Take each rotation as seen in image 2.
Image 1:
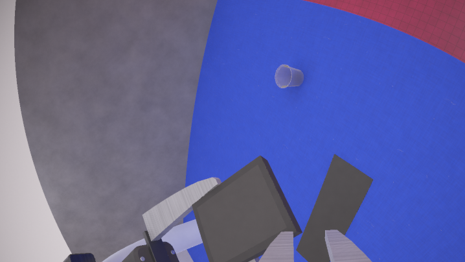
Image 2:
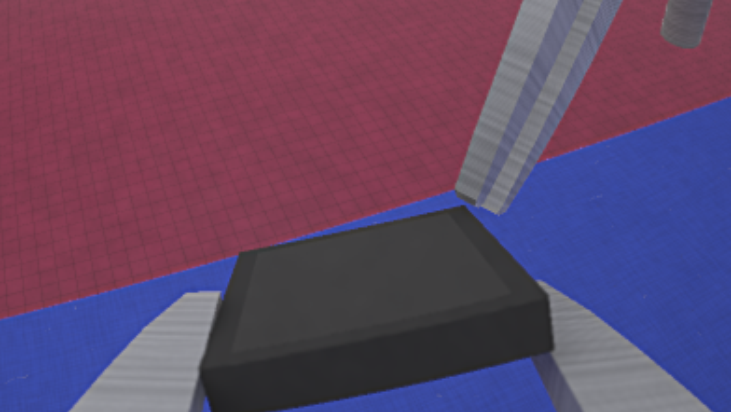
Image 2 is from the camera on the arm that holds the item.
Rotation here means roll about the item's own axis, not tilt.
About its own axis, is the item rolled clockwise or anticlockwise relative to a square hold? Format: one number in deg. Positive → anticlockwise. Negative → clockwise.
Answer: 11

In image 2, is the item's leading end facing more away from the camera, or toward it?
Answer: Away

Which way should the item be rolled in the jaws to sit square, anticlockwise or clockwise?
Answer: Clockwise
